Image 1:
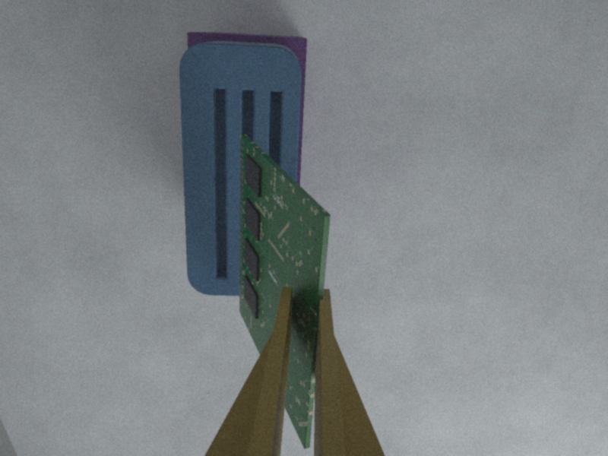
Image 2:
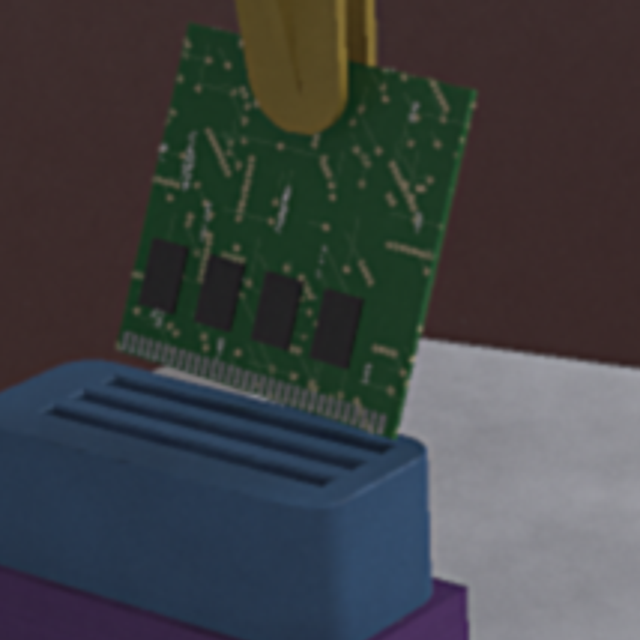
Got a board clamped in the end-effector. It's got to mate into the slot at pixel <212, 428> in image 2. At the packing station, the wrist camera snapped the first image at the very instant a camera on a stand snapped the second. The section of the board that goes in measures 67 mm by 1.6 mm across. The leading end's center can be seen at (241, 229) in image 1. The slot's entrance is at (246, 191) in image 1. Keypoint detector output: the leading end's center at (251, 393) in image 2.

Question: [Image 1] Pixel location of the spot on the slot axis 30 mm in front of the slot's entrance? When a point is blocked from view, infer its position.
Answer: (239, 221)

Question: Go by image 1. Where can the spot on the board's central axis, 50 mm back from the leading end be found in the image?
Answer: (292, 309)

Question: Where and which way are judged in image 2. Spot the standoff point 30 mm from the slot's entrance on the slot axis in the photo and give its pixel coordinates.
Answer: (205, 281)

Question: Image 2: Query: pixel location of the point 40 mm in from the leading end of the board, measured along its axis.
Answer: (297, 187)

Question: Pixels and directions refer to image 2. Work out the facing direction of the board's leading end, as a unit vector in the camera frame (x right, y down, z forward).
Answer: [-0.22, 0.97, 0.07]

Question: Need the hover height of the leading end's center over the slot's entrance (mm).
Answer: 9.7 mm

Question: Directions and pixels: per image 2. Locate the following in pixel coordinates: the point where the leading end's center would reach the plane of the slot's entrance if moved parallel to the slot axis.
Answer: (253, 440)

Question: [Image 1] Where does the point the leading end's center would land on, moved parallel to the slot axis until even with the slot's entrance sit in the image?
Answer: (244, 219)

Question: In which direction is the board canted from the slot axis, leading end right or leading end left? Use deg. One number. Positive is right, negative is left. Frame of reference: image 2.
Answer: -15

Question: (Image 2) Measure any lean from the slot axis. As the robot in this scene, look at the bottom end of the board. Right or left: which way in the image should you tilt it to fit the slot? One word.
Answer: right

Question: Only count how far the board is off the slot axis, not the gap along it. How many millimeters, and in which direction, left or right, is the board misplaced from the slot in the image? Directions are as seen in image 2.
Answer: 7.7 mm, right

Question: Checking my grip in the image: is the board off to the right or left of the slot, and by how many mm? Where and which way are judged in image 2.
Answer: Right, 7.7 mm

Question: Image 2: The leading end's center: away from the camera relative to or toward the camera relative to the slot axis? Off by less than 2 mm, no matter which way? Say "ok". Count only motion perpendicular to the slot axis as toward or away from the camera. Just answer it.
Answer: Toward

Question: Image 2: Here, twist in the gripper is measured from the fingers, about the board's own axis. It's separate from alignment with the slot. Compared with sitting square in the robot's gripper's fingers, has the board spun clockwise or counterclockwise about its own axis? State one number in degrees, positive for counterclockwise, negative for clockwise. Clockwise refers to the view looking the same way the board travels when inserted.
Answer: -1

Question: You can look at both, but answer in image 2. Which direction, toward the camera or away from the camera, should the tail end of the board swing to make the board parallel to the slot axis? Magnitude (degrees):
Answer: Toward, 13 degrees

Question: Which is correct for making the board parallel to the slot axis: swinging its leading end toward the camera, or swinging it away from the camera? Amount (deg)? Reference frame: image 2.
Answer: Away, 13 degrees

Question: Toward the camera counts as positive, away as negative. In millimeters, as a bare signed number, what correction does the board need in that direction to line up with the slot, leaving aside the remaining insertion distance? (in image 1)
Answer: 10.7

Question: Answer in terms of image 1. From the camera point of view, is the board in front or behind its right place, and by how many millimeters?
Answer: Behind, 10.7 mm
